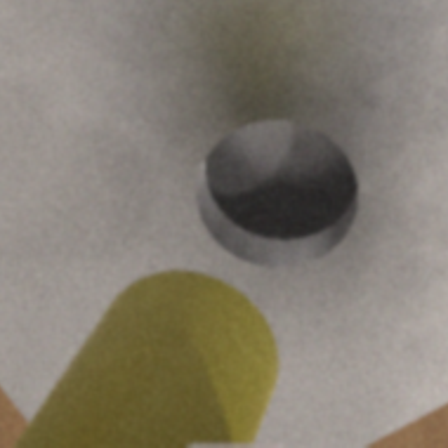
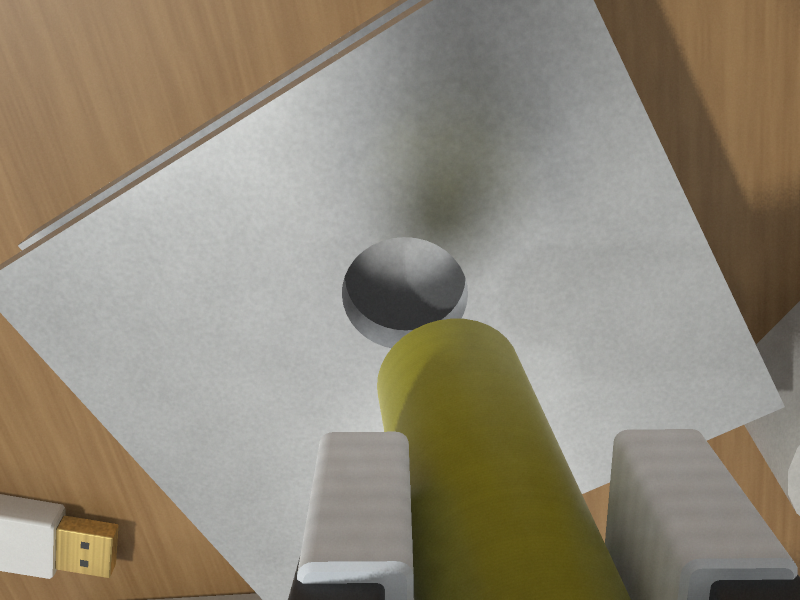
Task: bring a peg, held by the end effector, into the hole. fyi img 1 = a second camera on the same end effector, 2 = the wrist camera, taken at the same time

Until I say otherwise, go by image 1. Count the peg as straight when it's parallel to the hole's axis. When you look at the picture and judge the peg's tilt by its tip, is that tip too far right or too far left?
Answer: The tip is too far right.

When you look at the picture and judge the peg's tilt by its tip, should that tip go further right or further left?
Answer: The tip should go further left.

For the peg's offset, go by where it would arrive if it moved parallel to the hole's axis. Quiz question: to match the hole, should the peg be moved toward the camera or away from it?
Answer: Toward it

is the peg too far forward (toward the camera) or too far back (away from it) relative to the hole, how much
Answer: too far back, 3 mm

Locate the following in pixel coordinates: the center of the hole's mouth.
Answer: (277, 195)

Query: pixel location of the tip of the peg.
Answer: (188, 355)

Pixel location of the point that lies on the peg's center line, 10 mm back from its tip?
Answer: (152, 422)

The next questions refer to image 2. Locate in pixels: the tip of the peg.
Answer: (449, 381)

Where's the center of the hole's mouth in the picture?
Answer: (404, 295)

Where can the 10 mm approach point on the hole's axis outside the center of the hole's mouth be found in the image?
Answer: (404, 326)

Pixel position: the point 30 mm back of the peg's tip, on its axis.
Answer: (504, 557)

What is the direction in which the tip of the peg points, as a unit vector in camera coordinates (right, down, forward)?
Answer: [-0.12, -0.47, 0.87]

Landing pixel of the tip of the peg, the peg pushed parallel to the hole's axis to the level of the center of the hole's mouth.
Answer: (442, 284)

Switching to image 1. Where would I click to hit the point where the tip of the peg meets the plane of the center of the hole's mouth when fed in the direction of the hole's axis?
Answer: (229, 210)

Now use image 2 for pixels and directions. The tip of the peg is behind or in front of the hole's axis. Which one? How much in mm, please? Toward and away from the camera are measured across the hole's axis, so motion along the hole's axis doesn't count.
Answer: In front, 2 mm

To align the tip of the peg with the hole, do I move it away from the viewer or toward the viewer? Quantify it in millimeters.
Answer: Away, 2 mm

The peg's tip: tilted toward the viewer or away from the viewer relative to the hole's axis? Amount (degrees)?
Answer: Toward, 2 degrees

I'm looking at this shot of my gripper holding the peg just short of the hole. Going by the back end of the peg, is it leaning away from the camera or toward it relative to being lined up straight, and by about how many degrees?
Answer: Away from the camera, 2°
